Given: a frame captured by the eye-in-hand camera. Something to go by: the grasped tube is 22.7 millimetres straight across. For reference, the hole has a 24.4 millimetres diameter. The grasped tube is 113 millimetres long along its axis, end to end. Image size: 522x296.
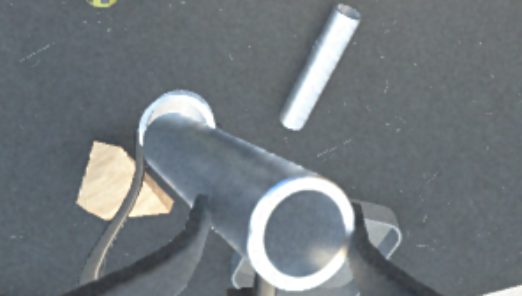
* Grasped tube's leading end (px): (173, 143)

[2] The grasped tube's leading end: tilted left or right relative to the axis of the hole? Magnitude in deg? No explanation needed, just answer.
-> Left, 16°

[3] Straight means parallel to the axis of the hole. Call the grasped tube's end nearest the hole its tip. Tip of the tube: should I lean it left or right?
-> Right.
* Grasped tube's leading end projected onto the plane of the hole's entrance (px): (174, 138)

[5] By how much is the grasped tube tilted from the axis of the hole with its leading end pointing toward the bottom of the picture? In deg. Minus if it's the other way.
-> -1

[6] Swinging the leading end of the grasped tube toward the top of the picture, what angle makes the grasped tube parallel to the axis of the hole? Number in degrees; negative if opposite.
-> -1
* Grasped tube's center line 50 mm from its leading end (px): (211, 169)
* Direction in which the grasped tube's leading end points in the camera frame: [-0.41, -0.06, 0.91]

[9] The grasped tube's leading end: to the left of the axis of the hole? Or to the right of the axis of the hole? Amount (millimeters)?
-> Left, 0.9 mm
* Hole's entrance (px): (177, 131)
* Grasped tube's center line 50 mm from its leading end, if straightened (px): (163, 168)
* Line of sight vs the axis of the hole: 8°
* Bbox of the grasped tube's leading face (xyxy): [141, 112, 203, 173]
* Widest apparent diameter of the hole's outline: 64 px
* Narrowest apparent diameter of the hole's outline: 62 px

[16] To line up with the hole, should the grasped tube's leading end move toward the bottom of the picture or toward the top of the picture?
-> Up
